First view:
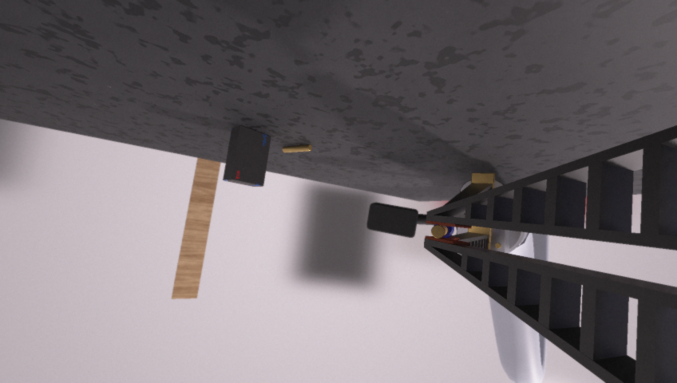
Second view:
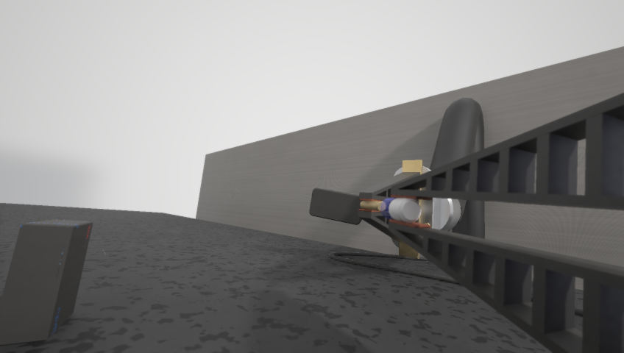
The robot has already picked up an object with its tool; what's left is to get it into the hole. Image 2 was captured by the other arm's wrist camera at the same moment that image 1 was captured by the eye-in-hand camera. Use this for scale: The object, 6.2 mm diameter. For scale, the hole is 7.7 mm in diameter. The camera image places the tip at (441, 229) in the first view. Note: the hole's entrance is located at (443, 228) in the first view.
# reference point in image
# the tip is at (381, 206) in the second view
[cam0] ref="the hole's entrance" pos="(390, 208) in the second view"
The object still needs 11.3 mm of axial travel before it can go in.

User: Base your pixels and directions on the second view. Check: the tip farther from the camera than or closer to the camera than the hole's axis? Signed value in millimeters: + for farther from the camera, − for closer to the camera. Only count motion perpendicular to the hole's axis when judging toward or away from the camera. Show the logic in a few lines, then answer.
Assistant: Tip at (381, 206), hole at (390, 208)
Gap along the axis ≈ 11.3 mm
Pushed straight in, it lands at (389, 207)
Its miss has a component of 0.8 px closer to the camera
Scale that way ≈ 1.64 px/mm
Offset = 0.8 / 1.64 = 0.5 mm
Answer: -0.5
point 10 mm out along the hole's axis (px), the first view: (442, 228)
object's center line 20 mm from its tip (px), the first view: (439, 230)
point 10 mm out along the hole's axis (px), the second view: (383, 207)
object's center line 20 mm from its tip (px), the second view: (370, 205)
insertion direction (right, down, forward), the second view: [0.14, -0.08, -0.99]
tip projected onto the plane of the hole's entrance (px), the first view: (442, 229)
